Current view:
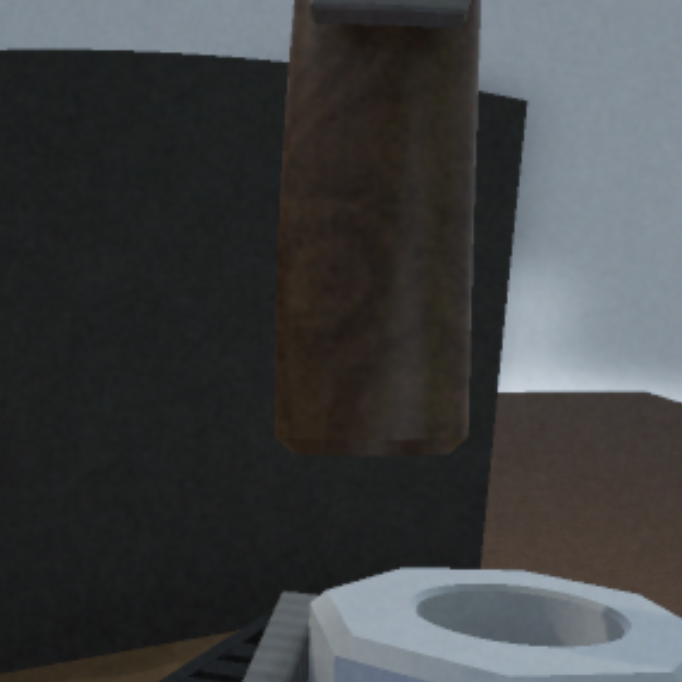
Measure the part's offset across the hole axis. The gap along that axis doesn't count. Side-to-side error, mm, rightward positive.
-20.8 mm
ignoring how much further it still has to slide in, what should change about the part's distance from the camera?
make it closer
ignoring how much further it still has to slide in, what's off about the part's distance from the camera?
it's too far
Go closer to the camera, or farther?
Closer.
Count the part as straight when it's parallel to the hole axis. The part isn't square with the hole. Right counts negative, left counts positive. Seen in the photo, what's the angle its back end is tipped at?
4°
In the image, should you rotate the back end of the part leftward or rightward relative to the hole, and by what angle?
Rightward, 4°
